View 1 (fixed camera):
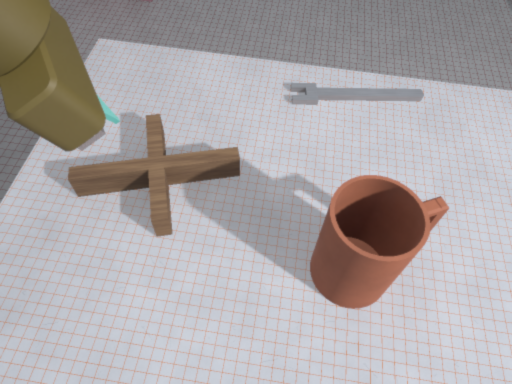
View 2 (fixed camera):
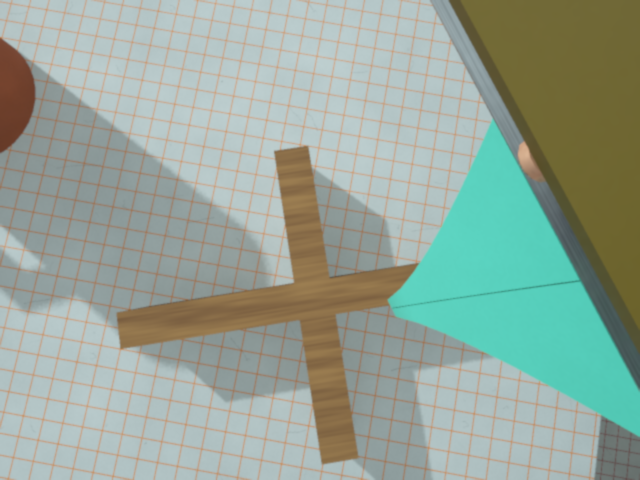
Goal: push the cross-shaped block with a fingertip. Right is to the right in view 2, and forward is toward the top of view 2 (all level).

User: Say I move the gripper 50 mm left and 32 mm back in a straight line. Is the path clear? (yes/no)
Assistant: yes
